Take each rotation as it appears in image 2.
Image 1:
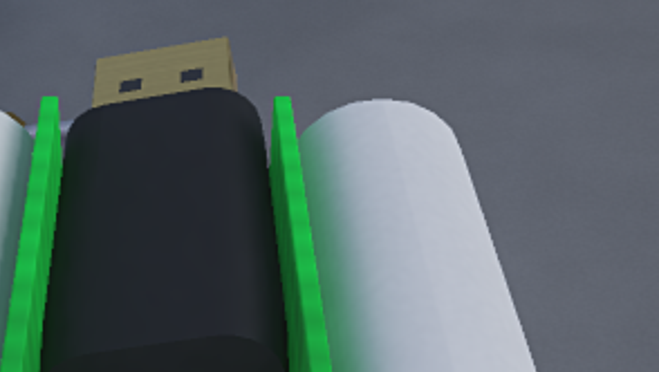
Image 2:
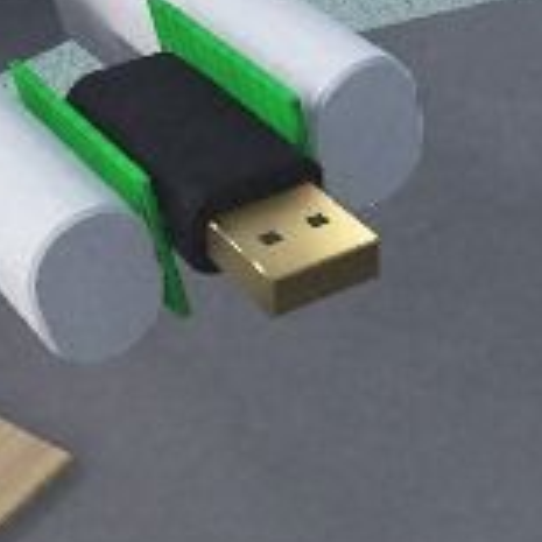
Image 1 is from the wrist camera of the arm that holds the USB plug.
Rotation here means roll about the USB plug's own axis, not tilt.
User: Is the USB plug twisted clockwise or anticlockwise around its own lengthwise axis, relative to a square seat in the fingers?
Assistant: clockwise
